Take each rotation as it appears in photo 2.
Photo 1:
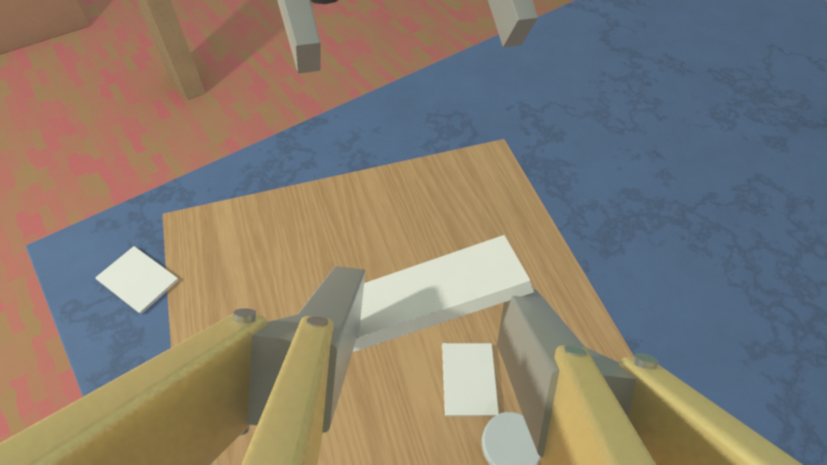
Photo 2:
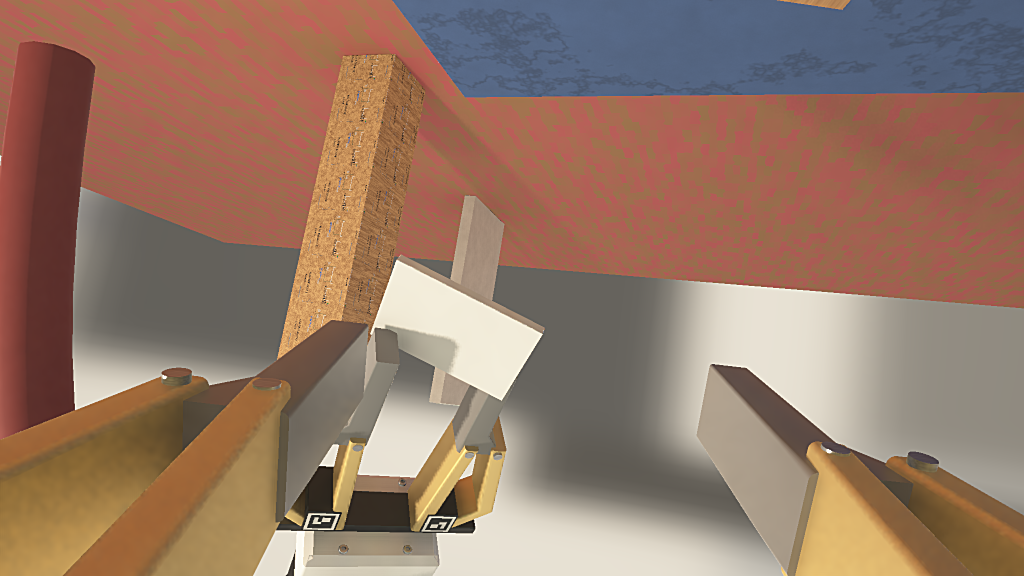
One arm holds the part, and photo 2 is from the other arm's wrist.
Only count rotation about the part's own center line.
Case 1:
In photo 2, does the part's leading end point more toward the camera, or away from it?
toward

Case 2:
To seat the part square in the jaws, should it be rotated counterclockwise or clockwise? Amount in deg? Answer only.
counterclockwise, 27 degrees
